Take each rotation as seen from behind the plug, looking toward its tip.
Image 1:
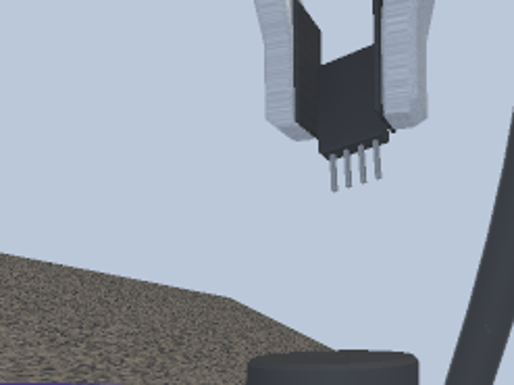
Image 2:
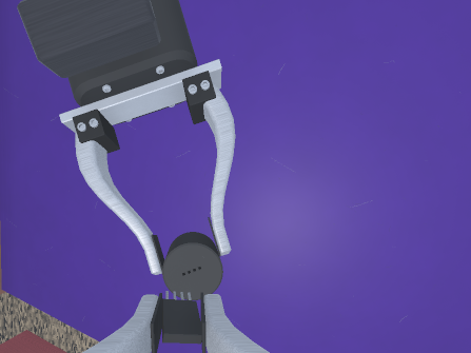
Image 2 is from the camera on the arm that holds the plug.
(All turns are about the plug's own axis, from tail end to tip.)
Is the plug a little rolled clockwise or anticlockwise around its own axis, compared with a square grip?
Clockwise
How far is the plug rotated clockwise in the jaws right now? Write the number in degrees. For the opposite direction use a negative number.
9.8
